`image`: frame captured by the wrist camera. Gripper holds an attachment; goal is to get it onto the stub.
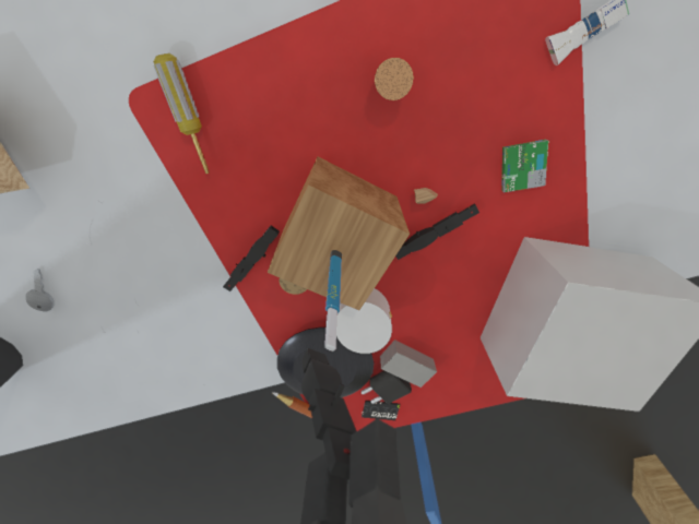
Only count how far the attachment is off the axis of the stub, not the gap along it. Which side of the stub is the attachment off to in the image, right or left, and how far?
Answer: Left, 7.1 mm

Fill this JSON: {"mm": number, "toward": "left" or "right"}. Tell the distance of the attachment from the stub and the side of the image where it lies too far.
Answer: {"mm": 7.1, "toward": "left"}

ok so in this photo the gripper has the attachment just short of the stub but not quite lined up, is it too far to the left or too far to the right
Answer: too far to the left

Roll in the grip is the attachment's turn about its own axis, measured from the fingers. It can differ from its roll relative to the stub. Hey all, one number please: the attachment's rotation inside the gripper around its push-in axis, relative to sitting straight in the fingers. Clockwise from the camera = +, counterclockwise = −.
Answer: -14.3°

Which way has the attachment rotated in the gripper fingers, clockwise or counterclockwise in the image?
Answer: Counterclockwise

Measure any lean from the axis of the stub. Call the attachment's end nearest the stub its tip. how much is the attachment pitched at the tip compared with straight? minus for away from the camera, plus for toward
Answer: -24.2°

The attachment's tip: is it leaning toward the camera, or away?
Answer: away

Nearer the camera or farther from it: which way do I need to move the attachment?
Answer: Nearer the camera.

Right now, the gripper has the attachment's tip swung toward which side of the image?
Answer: Left
